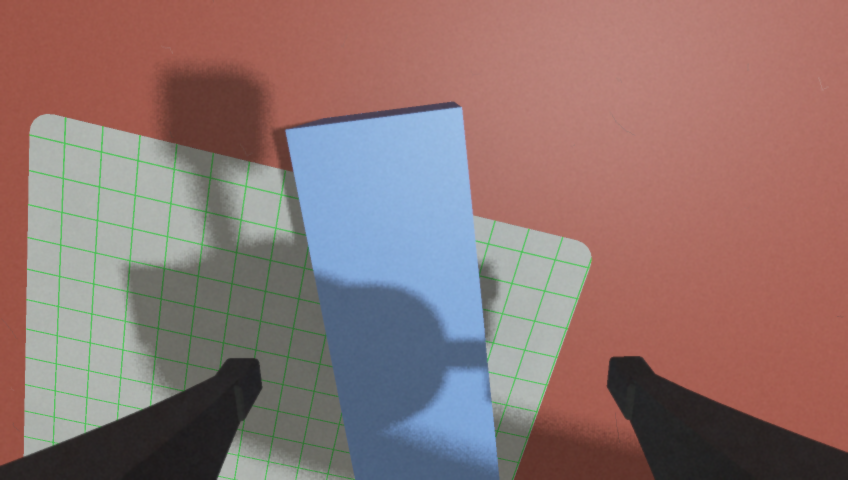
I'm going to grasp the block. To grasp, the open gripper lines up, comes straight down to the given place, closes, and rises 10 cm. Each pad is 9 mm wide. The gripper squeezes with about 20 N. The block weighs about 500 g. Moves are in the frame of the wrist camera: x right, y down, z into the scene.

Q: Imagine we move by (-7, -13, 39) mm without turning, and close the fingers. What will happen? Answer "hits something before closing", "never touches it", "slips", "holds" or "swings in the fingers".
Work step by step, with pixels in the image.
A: Open fingertips: (274, 313) and (551, 311)
Their height above the table: 54 mm
Way in: clear.
The fingers overlap it by 8 mm from their tips.
Width at the pads: 59 mm
Once gripped, the pads press on it about 5° from head-on.
Weight: about 500 g
Center of mass: (407, 292), 2 mm horizontally from the middle of where it's gripped
The pads can hold that.
Answer: holds

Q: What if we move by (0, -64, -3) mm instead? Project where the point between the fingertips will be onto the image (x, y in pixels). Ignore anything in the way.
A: (433, 163)

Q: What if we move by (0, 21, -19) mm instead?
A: (434, 471)

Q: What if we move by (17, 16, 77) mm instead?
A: (466, 365)

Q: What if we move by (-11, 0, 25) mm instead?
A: (400, 355)

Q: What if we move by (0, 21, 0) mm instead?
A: (433, 441)

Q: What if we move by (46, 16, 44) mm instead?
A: (547, 384)

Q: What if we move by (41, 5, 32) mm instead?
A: (543, 363)

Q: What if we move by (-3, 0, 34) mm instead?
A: (422, 350)
